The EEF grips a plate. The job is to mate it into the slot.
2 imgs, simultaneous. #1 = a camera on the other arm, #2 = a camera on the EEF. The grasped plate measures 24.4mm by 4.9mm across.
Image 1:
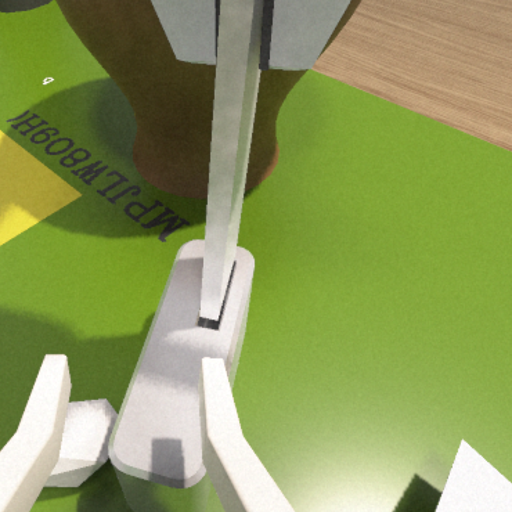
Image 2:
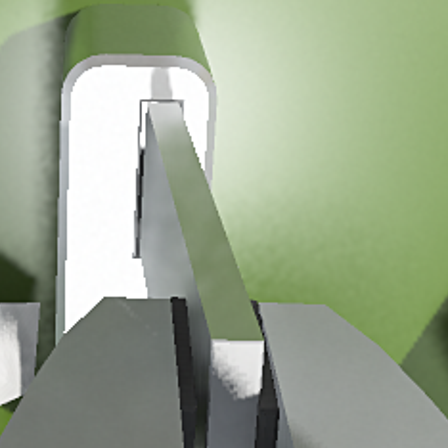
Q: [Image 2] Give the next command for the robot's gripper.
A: Shift the plate 1 mm further from the camera. Then guide it straight in.
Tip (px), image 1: (218, 284)
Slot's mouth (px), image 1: (217, 290)
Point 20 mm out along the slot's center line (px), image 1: (220, 244)
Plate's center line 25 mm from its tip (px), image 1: (225, 222)
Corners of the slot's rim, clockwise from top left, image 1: (217, 256), (236, 260), (218, 329), (196, 324)
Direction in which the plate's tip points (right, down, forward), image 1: [0.03, 0.66, 0.75]
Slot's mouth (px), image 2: (158, 181)
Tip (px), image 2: (158, 178)
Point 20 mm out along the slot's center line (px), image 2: (164, 226)
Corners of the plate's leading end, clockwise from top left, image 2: (146, 101), (178, 102), (170, 253), (139, 252)
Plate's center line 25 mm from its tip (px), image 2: (172, 232)
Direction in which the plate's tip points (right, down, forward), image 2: [-0.01, -0.34, 0.94]
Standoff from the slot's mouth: 2 mm
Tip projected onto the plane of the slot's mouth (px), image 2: (158, 175)
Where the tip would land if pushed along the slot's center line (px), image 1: (218, 288)

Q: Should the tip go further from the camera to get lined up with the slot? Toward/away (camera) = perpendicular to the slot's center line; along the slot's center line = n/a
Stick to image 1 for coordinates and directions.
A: No

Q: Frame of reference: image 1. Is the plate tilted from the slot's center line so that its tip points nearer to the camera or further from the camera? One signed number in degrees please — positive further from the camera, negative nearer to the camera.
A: -1
